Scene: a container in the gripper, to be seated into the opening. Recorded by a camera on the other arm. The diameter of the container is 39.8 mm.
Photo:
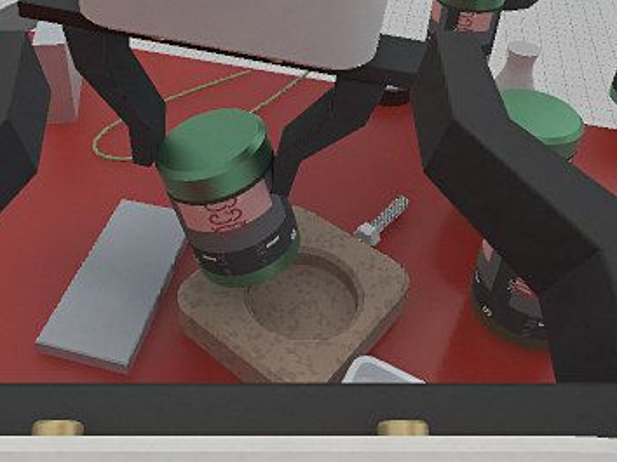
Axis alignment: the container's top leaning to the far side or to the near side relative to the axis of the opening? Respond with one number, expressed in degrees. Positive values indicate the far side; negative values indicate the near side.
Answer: +1

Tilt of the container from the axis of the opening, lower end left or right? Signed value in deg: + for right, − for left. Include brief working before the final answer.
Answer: Lower end at [250, 250]
50 mm back along its center line: [210, 145]
If it were straight, that would be at [253, 145]
The difference has a component of 44.0 px left
At about 2.94 px/mm, that's 44.0 / 2.94 = 15.0 mm
Its top leans asin(15.0 / 50) = 17° that way, so its lower end points right
=> +17

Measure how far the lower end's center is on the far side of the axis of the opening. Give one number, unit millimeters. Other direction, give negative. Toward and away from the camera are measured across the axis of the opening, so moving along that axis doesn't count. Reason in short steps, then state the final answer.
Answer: Lower end at [250, 250], opening at [302, 290]
Gap along the axis ≈ 7.8 mm
Pushed straight in, it lands at [250, 265]
Its miss has a component of 20.4 px to the far side
Scale that way ≈ 2.04 px/mm
Offset = 20.4 / 2.04 = 10.0 mm
=> +10.0

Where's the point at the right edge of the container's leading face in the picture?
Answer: [296, 244]

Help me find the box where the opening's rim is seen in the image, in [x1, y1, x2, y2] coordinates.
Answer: [247, 249, 358, 336]

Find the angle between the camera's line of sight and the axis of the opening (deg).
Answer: 41

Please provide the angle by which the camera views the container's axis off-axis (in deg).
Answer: 49

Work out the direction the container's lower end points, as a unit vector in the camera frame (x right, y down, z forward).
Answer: [0.29, 0.83, 0.48]
